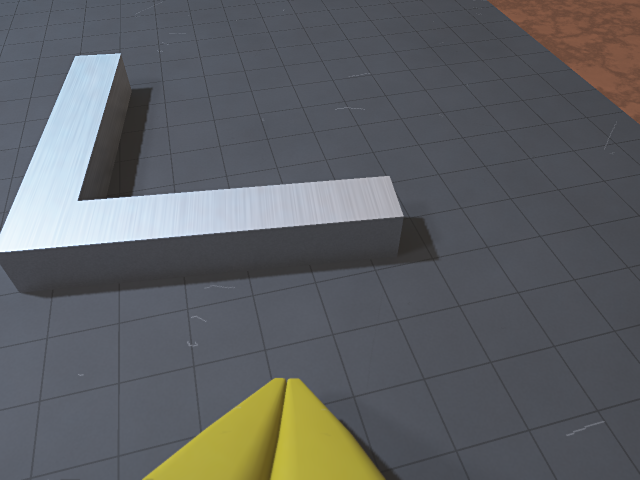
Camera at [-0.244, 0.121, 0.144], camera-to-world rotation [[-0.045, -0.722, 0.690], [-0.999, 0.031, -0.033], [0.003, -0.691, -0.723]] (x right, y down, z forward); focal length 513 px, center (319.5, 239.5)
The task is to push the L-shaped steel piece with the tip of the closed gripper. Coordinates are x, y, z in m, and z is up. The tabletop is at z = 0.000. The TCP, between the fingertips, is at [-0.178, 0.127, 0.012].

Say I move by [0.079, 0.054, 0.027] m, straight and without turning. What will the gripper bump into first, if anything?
Nothing
